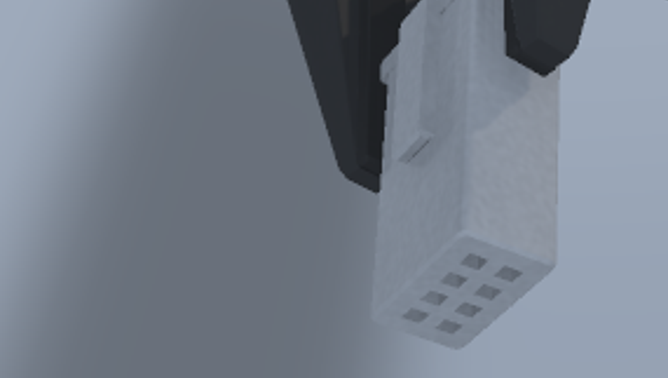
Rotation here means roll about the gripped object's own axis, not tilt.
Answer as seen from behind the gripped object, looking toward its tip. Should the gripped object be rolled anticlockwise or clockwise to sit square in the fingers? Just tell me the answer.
anticlockwise
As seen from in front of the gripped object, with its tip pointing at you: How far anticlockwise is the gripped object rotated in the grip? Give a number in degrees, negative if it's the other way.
12
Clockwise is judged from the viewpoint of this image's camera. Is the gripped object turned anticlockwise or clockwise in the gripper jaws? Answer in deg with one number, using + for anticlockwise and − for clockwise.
12
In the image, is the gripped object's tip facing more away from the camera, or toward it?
toward
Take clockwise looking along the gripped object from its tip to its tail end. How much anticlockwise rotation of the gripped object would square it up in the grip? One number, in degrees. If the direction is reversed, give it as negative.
-12
